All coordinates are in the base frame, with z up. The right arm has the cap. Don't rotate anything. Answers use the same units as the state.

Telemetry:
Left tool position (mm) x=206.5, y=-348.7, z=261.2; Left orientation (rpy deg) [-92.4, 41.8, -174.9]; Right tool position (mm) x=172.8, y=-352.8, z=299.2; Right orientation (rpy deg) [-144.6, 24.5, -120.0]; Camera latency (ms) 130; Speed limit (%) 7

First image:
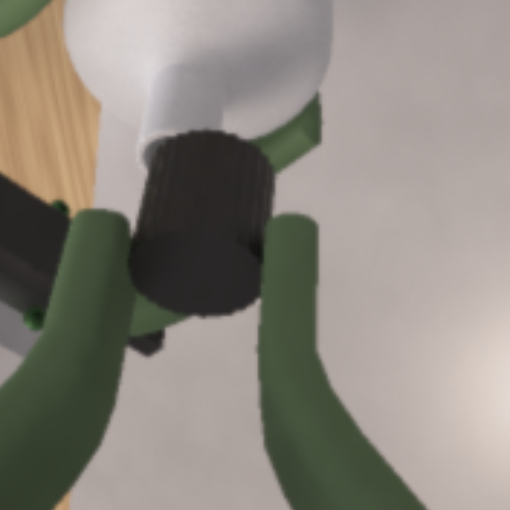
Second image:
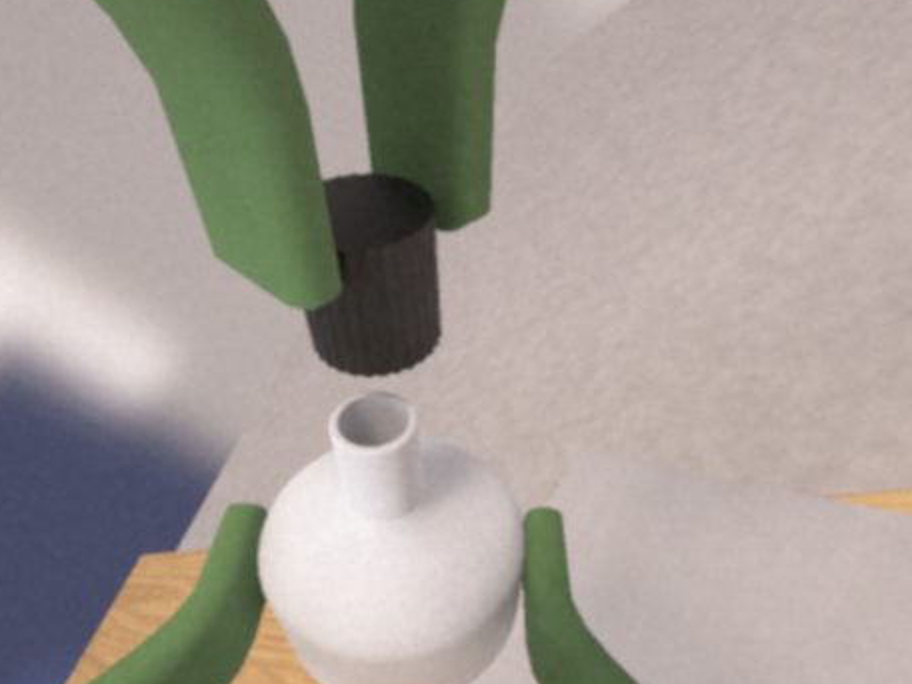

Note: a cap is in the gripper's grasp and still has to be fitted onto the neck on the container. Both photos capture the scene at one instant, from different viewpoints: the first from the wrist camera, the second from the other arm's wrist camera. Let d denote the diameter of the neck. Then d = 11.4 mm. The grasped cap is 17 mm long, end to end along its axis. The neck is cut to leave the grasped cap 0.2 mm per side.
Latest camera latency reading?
130 ms
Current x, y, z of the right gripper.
x=172.8, y=-352.8, z=299.2
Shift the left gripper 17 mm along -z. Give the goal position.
x=206.5, y=-348.7, z=244.2
